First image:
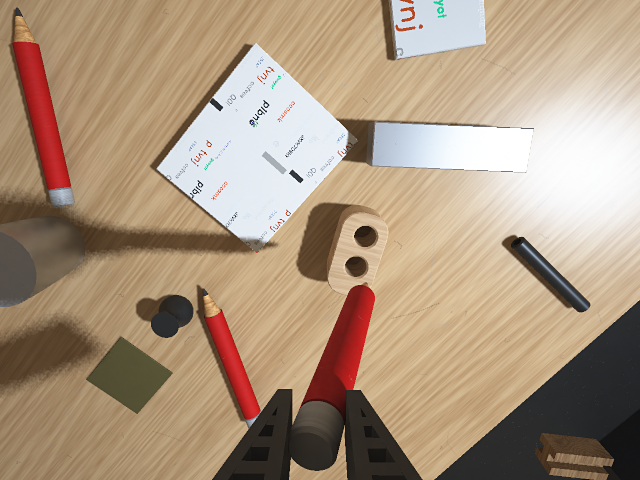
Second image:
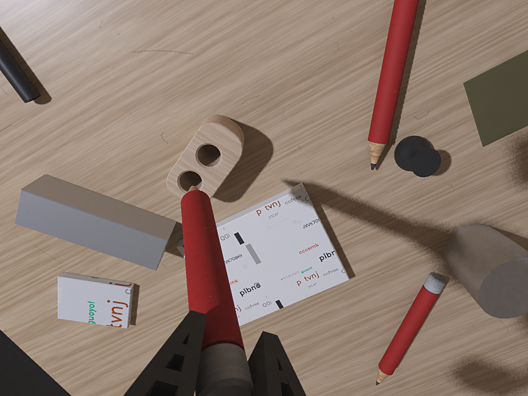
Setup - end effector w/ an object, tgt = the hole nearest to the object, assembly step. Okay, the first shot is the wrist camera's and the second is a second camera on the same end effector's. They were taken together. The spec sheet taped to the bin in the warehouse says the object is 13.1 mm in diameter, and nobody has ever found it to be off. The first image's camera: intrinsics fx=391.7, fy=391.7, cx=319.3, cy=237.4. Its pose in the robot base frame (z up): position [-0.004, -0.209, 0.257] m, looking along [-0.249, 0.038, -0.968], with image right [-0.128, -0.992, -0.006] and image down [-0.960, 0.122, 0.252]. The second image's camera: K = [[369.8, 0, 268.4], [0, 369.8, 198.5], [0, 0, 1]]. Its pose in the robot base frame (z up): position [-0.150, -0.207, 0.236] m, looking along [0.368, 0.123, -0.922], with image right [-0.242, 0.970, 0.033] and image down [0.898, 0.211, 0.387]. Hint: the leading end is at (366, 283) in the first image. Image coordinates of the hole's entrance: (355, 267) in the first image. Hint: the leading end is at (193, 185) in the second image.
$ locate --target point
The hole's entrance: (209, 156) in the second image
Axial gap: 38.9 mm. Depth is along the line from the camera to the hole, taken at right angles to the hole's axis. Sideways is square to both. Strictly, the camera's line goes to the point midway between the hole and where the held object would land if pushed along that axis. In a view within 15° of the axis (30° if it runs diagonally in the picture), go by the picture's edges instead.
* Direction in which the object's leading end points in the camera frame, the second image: [-0.24, -0.45, 0.86]
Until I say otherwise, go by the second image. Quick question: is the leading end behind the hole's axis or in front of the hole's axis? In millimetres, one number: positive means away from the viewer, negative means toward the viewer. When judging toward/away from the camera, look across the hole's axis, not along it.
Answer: 4.6
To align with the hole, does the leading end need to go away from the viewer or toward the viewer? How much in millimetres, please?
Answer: Toward, 4.6 mm
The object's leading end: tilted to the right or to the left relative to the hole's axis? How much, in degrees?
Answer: Left, 13°
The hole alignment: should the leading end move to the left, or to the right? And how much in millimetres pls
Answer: Right, 1.6 mm
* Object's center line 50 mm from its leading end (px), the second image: (201, 241)
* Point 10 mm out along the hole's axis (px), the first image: (357, 272)
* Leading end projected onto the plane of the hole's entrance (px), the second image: (203, 161)
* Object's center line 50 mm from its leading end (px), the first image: (351, 327)
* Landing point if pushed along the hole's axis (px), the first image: (359, 260)
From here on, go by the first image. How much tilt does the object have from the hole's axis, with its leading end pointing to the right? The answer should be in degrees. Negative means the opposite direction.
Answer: 12
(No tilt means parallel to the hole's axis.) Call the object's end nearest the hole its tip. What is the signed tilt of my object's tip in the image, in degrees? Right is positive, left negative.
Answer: 12°
